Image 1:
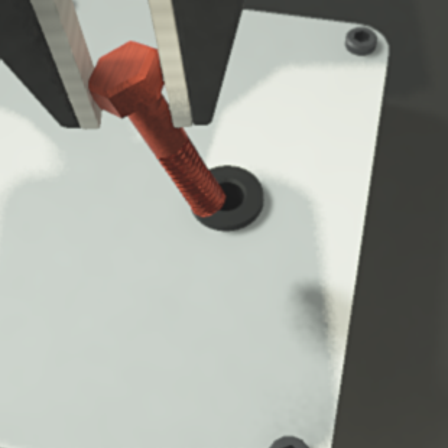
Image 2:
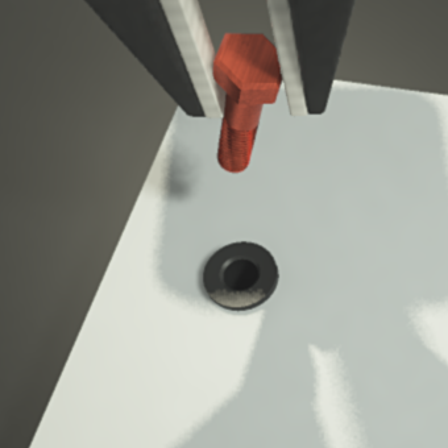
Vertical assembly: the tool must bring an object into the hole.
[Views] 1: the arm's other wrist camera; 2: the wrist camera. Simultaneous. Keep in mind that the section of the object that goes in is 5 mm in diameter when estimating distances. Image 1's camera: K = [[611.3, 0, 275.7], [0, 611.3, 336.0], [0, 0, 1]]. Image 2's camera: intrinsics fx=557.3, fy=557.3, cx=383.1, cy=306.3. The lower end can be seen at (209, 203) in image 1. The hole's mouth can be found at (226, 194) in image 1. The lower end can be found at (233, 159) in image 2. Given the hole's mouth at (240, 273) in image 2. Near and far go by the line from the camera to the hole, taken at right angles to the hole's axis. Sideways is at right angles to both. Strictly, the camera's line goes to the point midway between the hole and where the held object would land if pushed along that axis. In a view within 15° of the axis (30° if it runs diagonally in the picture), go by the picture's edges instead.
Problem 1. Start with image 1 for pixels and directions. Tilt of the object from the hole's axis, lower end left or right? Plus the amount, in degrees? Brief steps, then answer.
Lower end at (209, 203)
20 mm back along its center line: (131, 85)
If it were straight, that would be at (191, 89)
The difference has a component of 59.6 px left
At about 9.22 px/mm, that's 59.6 / 9.22 = 6.5 mm
Its top leans asin(6.5 / 20) = 19° that way, so its lower end points right
So: 19 deg right
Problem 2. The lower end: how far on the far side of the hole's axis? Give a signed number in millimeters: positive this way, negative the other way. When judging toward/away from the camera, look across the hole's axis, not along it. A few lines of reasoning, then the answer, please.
Image 1: lower end at (209, 203), hole at (226, 194)
Image 2: lower end at (233, 159), hole at (240, 273)
Let g be the gap along the axis, d the offset away from image 1's camera, and s the offset to the right in image 1
s ≈ -2.7 mm
In image 1 it looks -0.9 mm out along the axis: 0.61 g + 0.79 d + 0.02 s = -0.9
In image 2 it looks 16.1 mm out along the axis: 0.51 g - 0.81 d + 0.3 s = 16.1
Solving: g = 14.1 mm, d = -12.0 mm
So: -12.0
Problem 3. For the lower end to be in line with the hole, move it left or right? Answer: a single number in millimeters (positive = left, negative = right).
-2.7
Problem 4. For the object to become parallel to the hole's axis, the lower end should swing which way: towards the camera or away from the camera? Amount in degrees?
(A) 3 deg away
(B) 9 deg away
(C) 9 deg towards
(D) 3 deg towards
B
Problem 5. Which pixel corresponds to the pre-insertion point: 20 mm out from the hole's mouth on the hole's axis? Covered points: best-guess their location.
(215, 103)
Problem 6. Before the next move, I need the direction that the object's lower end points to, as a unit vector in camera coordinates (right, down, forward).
[0.34, 0.48, 0.81]
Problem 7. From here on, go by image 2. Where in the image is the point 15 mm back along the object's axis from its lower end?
(244, 99)
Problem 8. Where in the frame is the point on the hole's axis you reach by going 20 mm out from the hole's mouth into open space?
(205, 204)
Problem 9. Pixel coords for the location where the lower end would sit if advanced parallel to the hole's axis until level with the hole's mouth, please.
(252, 211)
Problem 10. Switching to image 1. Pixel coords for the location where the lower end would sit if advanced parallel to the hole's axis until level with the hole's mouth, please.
(217, 257)
